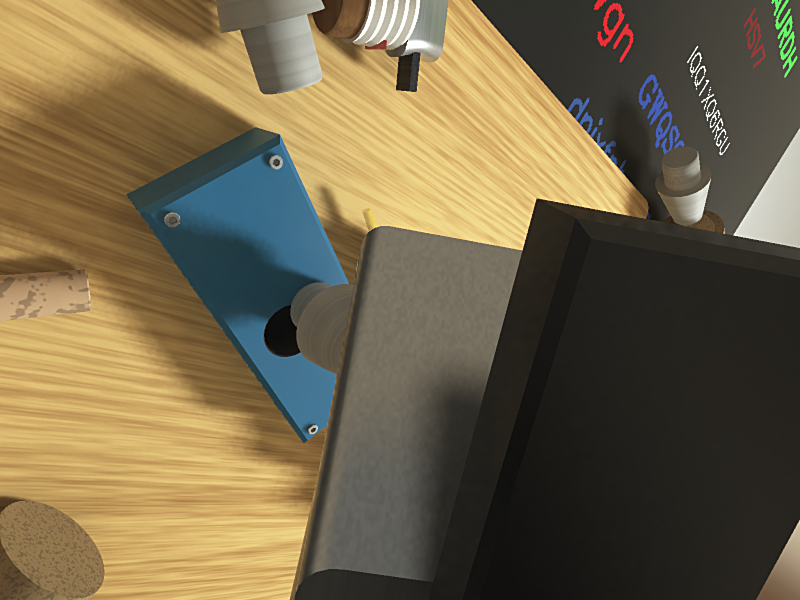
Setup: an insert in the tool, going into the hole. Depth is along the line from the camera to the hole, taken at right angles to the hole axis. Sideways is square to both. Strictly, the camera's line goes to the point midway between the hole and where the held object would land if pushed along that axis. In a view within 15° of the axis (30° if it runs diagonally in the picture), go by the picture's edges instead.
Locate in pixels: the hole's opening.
(291, 330)
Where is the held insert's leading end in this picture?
(314, 306)
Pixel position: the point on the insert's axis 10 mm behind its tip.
(328, 317)
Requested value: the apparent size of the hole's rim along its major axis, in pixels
56
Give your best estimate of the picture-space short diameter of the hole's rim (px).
45
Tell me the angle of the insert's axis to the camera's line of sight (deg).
35
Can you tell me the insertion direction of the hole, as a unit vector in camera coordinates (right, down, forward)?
[-0.57, -0.36, 0.74]
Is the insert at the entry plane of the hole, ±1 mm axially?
Yes
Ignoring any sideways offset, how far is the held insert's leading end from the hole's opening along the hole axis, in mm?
0.2 mm
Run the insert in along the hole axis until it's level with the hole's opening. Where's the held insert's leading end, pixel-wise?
(314, 306)
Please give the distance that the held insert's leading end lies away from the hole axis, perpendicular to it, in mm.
11.2
